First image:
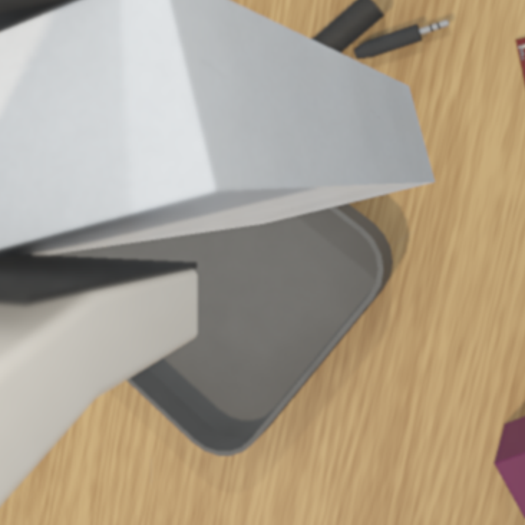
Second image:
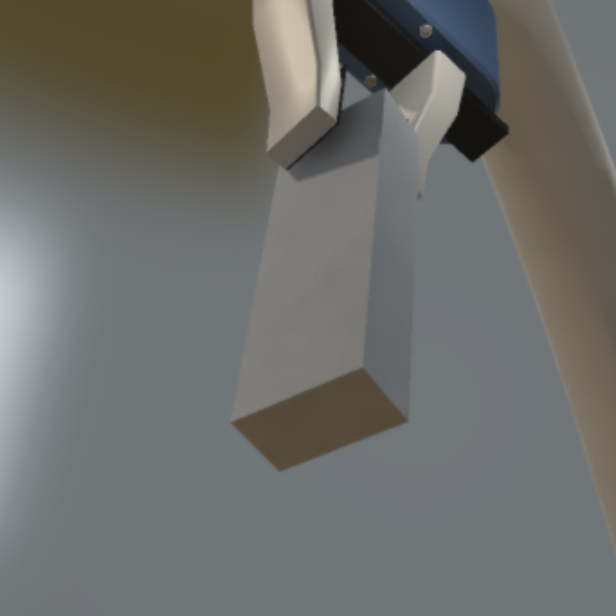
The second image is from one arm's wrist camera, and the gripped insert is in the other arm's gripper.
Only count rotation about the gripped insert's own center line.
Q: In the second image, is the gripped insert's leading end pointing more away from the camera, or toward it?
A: toward
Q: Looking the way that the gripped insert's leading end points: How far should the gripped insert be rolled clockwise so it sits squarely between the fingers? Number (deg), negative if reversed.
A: 14
